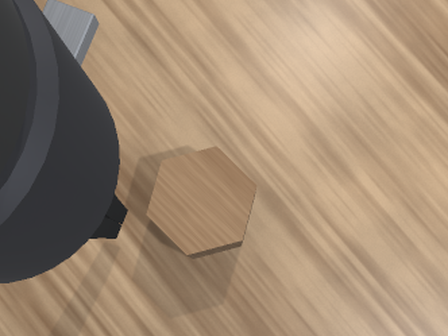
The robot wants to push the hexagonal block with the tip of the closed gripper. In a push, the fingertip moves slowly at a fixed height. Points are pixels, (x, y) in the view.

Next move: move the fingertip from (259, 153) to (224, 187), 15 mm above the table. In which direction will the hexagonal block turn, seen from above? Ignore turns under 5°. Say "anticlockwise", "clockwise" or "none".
none
